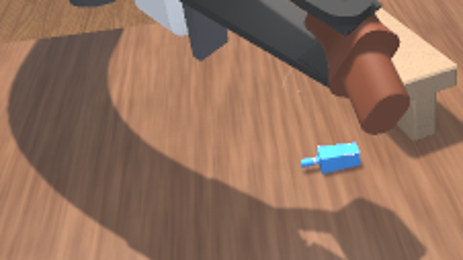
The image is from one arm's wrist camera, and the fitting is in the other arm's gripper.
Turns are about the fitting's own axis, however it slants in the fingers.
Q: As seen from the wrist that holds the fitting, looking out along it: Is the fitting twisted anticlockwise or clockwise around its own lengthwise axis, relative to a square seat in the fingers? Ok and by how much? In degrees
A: Anticlockwise, 29°
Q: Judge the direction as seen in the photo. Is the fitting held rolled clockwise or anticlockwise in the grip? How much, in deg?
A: Clockwise, 29°
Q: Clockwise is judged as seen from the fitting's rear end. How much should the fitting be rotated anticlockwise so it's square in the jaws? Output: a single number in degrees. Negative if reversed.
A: -29
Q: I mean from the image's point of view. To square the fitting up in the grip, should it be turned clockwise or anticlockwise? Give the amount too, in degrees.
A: Anticlockwise, 29°
